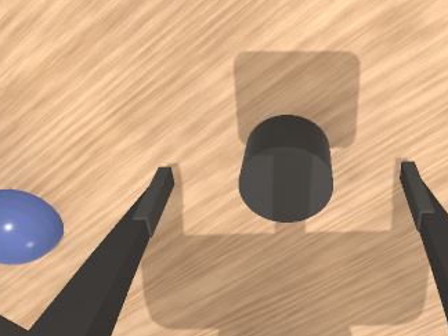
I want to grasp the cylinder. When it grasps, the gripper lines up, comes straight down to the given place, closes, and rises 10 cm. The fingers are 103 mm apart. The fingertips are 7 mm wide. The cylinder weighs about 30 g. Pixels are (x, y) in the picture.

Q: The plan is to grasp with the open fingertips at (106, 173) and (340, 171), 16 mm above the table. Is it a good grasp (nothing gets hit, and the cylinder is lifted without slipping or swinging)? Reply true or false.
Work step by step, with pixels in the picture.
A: Way in: clear.
The fingers overlap it by 11 mm from their tips.
Width at the pads: 39 mm
Once gripped, the pads press on it head-on.
Weight: about 30 g
Center of mass: (287, 168), 0 mm horizontally from the middle of where it's gripped
The pads can hold that.
Answer: true
